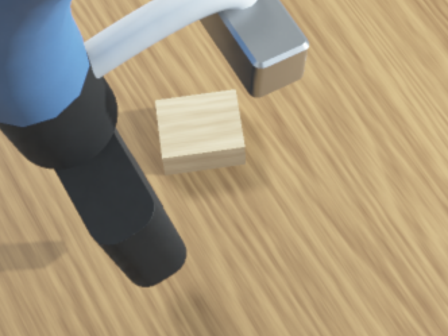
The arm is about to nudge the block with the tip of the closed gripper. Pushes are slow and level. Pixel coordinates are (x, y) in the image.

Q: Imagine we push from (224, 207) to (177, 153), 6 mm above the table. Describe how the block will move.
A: It slides, and turns clockwise by about 20° (seen from above).
